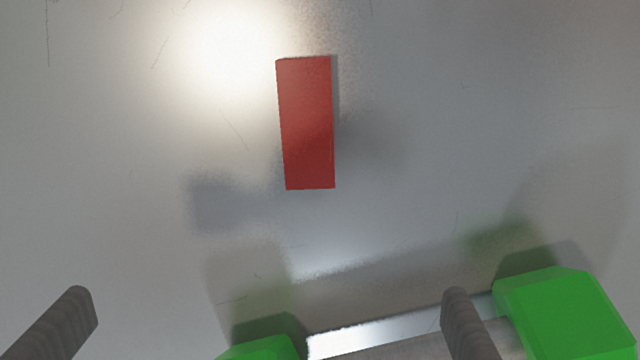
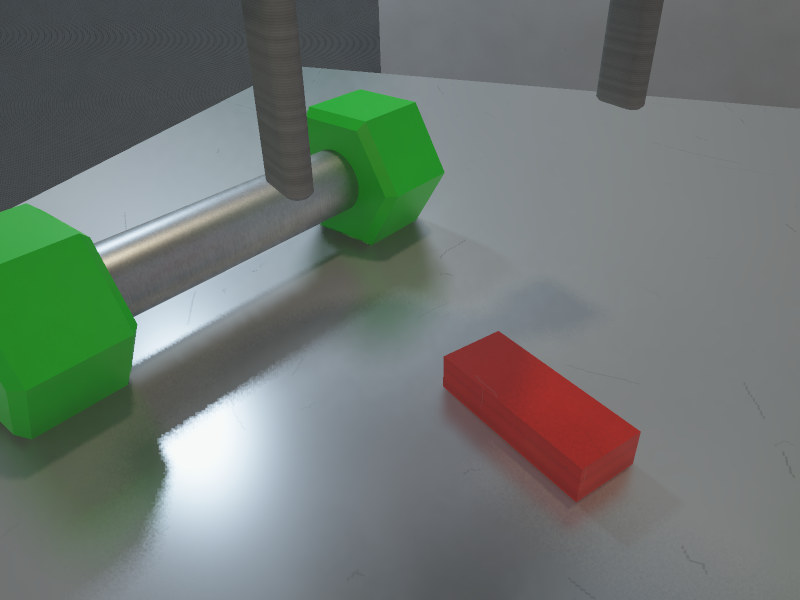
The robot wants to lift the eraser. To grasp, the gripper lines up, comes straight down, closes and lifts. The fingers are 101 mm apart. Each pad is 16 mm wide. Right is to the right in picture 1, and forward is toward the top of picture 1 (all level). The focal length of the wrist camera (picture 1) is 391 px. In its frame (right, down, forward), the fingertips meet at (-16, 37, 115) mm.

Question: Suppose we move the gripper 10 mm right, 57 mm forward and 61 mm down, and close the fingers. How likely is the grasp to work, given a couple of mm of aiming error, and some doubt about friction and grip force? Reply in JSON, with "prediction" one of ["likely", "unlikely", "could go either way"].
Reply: {"prediction": "likely"}

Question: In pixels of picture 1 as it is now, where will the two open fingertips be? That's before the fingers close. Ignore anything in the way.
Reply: (178, 82) and (440, 80)

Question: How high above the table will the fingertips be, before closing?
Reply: 2 mm
